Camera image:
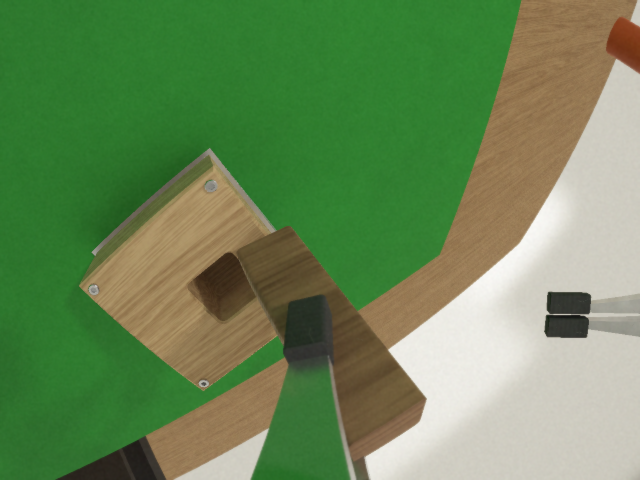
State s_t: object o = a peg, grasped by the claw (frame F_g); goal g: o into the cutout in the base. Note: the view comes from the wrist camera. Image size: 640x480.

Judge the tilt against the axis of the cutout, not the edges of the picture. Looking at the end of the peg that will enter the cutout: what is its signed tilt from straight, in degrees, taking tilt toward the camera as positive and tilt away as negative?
18°

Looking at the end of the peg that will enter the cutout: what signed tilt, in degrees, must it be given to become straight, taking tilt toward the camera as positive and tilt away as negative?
-18°

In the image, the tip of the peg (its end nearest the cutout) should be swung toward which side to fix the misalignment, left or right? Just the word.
right

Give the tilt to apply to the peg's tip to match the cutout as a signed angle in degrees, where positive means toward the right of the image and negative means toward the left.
+5°

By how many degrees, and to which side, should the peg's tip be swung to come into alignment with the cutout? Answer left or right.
5 degrees, right

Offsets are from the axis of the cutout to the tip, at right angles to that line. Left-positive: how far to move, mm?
22.9 mm

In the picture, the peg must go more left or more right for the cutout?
More left

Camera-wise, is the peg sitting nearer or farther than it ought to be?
nearer

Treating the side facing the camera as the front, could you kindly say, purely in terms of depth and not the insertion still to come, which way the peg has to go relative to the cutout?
Toward the back

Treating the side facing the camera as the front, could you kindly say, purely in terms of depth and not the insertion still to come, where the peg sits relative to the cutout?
In front of it

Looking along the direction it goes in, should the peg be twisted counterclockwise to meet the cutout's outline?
Yes.
